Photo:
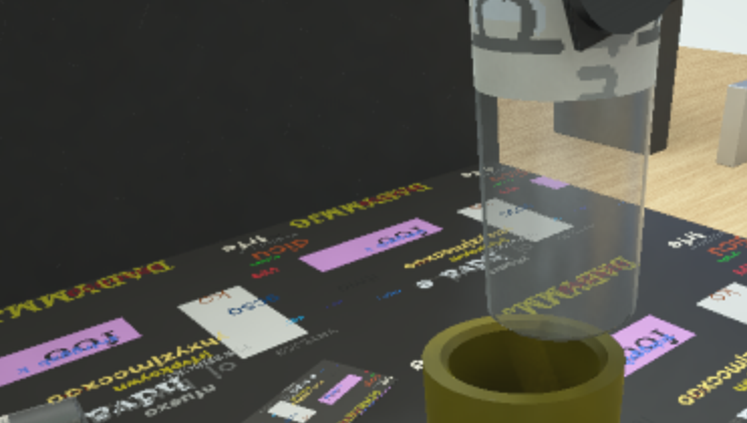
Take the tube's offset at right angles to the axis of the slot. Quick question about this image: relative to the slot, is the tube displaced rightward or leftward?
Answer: It's displaced rightward.
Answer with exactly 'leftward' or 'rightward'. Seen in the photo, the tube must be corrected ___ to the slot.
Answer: leftward
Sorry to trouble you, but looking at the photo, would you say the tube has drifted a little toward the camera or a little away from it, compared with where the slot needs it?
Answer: away
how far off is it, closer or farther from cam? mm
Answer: farther, 2.8 mm
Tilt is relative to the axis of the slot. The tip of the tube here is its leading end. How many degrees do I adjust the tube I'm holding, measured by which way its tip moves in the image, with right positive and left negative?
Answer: -2°
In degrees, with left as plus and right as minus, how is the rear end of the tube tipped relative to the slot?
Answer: +2°
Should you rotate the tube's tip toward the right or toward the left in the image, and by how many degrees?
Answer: Toward the left, 2°
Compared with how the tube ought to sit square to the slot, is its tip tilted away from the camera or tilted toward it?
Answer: Away from the camera
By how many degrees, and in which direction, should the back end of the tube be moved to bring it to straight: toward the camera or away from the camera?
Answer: 4°, away from the camera
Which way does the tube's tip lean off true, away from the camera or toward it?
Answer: Away
